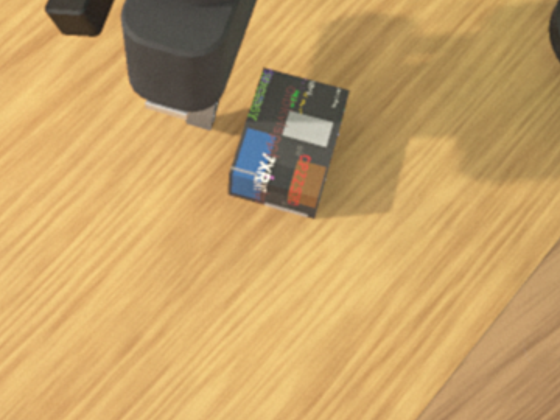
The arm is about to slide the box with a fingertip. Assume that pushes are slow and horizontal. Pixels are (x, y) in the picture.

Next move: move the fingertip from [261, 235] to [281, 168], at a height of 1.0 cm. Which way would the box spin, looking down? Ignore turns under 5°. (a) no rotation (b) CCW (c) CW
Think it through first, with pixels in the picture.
In the picture, it goes mostly up.
The center of mass is at [288, 142].
The push's line passes through the center of mass.
Pushing up, through the center of mass, slides it with almost no turn.
Answer: a
